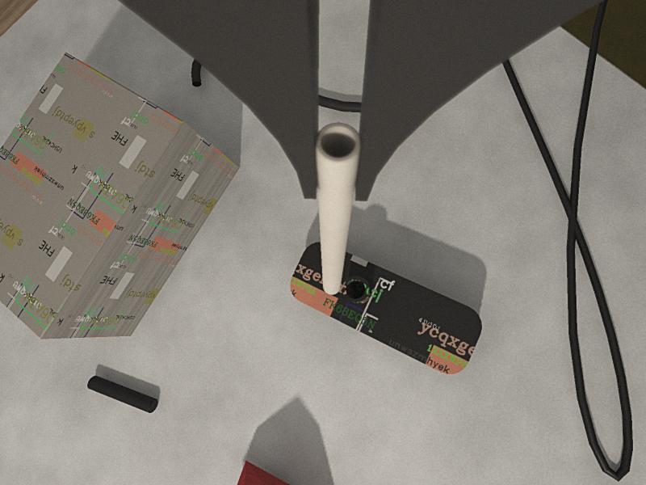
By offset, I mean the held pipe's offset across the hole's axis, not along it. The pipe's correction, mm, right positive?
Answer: 5.7 mm

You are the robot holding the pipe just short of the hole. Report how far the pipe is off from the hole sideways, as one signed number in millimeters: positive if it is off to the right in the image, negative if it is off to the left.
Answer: -5.7 mm

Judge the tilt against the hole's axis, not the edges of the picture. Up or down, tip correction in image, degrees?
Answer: Up 6°

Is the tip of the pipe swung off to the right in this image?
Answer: No.

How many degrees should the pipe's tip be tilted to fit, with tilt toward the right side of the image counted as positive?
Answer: 13°
